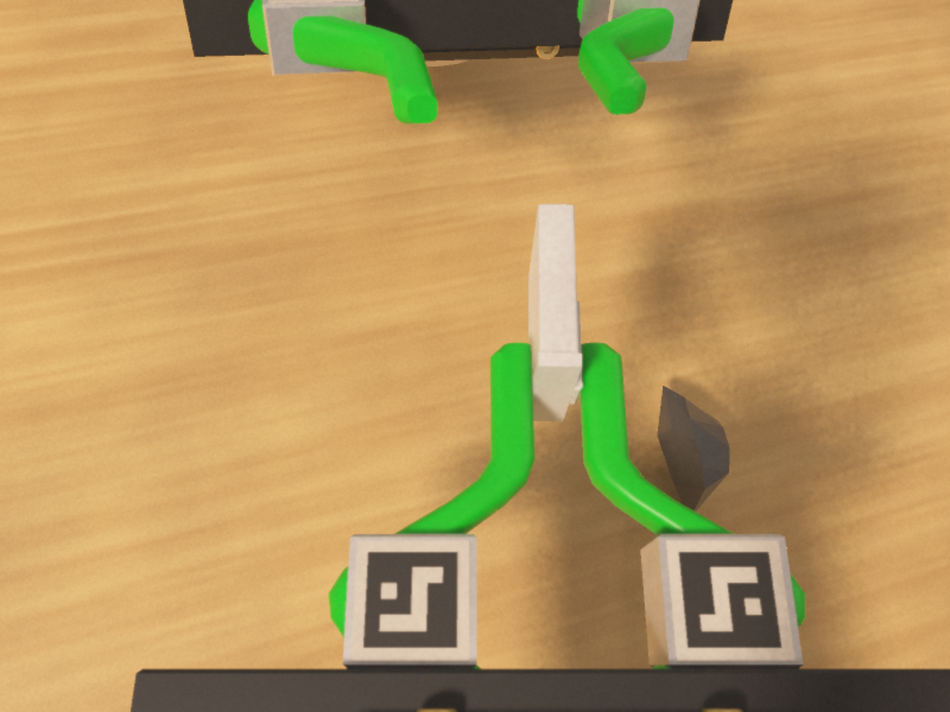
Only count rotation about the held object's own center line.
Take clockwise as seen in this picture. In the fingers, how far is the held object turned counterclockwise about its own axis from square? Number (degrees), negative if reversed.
0.0

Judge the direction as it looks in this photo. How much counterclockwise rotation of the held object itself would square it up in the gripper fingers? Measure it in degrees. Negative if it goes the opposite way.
0.0
